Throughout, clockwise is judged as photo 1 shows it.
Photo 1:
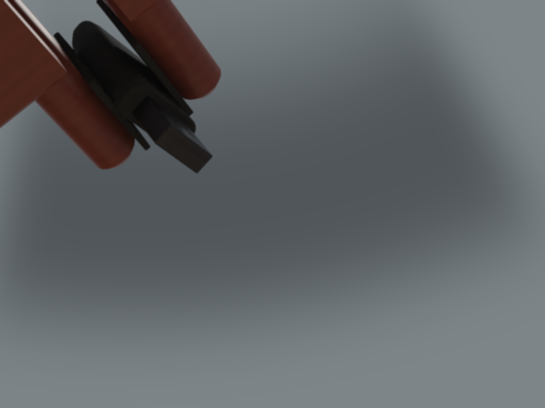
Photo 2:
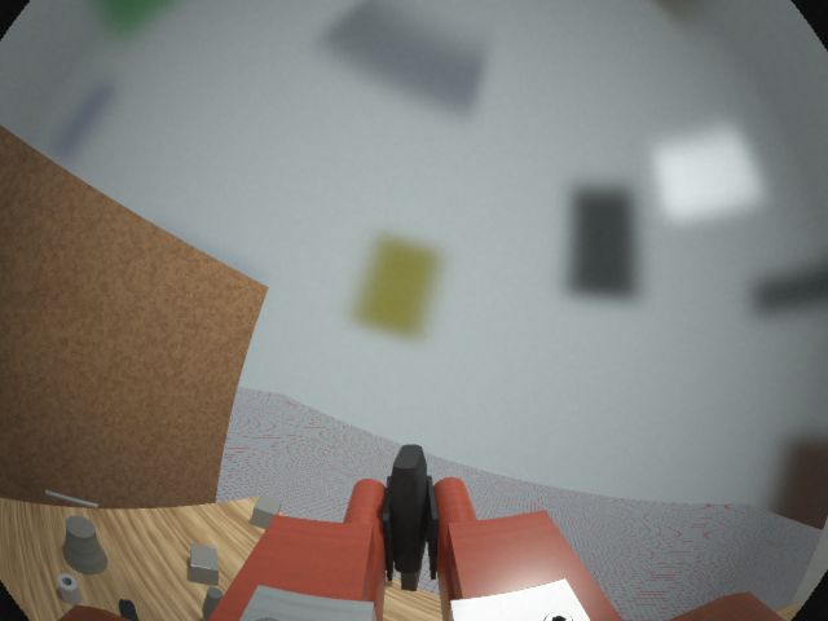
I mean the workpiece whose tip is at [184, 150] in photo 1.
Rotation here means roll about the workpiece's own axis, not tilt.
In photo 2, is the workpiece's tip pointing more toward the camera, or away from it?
away
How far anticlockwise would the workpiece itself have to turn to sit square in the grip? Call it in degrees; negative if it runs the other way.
-11
